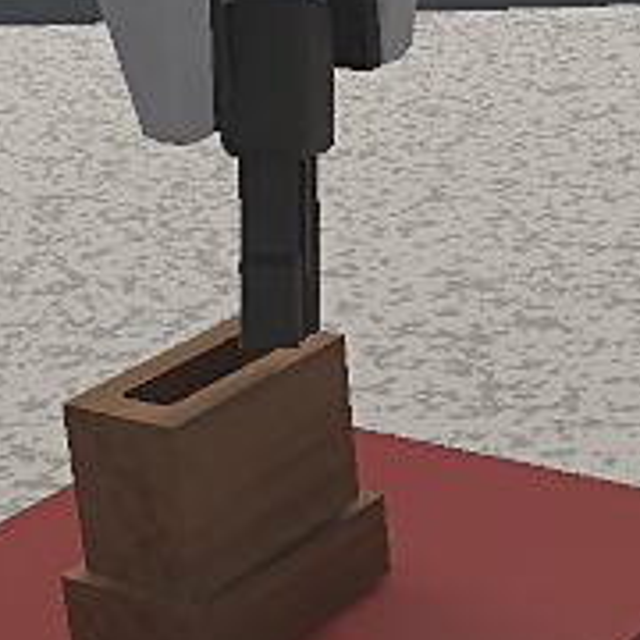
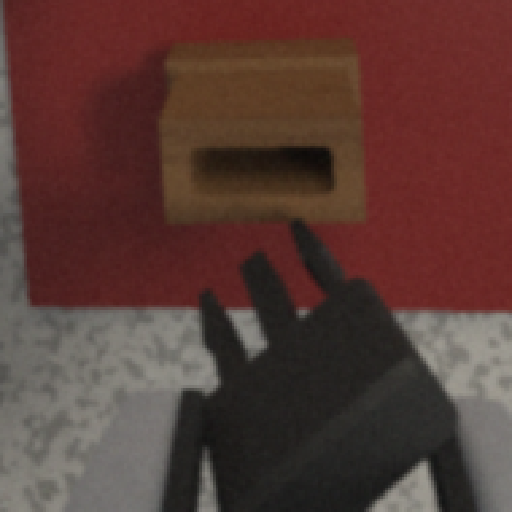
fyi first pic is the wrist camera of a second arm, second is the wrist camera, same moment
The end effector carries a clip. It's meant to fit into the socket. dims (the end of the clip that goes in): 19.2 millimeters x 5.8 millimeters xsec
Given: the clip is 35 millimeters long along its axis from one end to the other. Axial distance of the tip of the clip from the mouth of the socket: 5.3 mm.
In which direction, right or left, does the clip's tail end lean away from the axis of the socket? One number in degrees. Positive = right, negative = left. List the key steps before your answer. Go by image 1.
Tip at (281, 339)
30 mm back along its center line: (279, 44)
If it were straight, that would be at (251, 53)
The difference has a component of 30.1 px right
At about 10.05 px/mm, that's 30.1 / 10.05 = 3.0 mm
Its tail end leans asin(3.0 / 30) = 6° that way, so its tip points left
Answer: 6
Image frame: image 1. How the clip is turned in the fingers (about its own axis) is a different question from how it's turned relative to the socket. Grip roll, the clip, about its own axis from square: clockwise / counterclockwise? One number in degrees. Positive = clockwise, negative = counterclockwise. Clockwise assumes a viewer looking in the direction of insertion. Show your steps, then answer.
Across its tip, its midline runs from (253, 339) to (309, 339)
Square in the fingers, that would run from (260, 338) to (303, 341)
So it's rolled about 32° counterclockwise
Answer: -32
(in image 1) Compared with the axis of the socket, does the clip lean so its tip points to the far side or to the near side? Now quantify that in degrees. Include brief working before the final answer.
If it were straight, the clip would be seen about 70° from end-on
It's seen about 84° from end-on
Its tail end leans 84 - 70 = 14° to the far side, so its tip points to the near side
Answer: 14 deg to the near side
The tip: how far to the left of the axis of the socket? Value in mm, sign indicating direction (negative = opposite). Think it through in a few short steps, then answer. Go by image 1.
Tip at (281, 339), socket at (206, 368)
Gap along the axis ≈ 5.3 mm
Pushed straight in, it lands at (286, 387)
Its miss has a component of 77.4 px right
Scale that way ≈ 9.46 px/mm
Offset = 77.4 / 9.46 = 8.2 mm
Answer: -8.2
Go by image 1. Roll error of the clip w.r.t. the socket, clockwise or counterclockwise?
Counterclockwise
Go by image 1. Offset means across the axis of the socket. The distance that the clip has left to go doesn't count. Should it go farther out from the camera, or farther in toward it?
Farther out from the camera, 8.3 mm.
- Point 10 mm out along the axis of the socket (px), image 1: (196, 280)
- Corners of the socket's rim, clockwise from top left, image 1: (116, 396), (241, 331), (292, 341), (168, 407)
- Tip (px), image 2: (260, 271)
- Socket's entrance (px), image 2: (261, 171)
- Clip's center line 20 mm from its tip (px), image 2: (300, 369)
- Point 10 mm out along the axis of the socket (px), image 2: (259, 209)
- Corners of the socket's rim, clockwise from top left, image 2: (188, 147), (333, 145), (335, 194), (192, 195)
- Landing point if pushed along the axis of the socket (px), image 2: (261, 248)
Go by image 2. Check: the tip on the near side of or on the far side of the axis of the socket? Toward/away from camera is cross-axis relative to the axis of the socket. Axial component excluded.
Far side
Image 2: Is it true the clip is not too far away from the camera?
No
